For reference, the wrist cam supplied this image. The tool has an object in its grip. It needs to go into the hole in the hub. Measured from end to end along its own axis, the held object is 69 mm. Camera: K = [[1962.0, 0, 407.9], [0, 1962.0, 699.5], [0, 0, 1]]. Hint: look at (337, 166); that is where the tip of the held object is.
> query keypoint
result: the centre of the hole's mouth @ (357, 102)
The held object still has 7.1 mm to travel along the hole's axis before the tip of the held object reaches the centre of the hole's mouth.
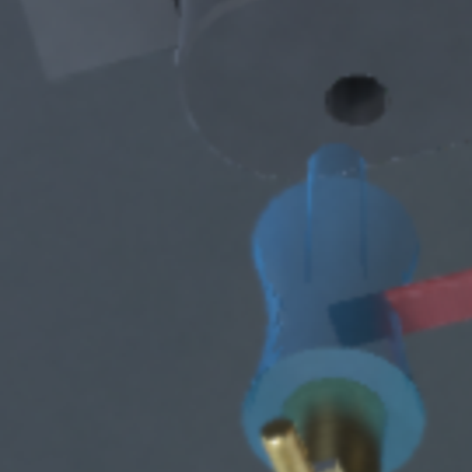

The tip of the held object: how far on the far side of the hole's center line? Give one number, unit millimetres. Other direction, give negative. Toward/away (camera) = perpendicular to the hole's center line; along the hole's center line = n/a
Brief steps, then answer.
Tip at (337, 166), hole at (357, 102)
Gap along the axis ≈ 7.1 mm
Pushed straight in, it lands at (336, 102)
Its miss has a component of 0.1 px towards the camera
Scale that way ≈ 10.74 px/mm
Offset = 0.1 / 10.74 = 0.0 mm
=> 0.0
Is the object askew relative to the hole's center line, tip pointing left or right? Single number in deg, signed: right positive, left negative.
1
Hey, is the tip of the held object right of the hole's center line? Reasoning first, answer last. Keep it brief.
Tip at (337, 166), hole at (357, 102)
Gap along the axis ≈ 7.1 mm
Pushed straight in, it lands at (336, 102)
Its miss has a component of 20.8 px left
Scale that way ≈ 13.29 px/mm
Offset = 20.8 / 13.29 = 1.6 mm
=> No
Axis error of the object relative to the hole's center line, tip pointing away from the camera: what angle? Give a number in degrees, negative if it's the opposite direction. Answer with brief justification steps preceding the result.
If it were straight, the object would be seen about 41° from end-on
It's seen about 33° from end-on
Its back end leans 41 - 33 = 8° towards the camera, so its tip points away from the camera
=> 8
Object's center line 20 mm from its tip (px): (334, 337)
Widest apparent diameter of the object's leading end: 57 px
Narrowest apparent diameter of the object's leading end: 49 px
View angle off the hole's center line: 39 degrees
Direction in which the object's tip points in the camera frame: [-0.02, -0.75, 0.66]
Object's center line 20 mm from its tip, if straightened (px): (339, 368)
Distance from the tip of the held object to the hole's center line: 1.6 mm
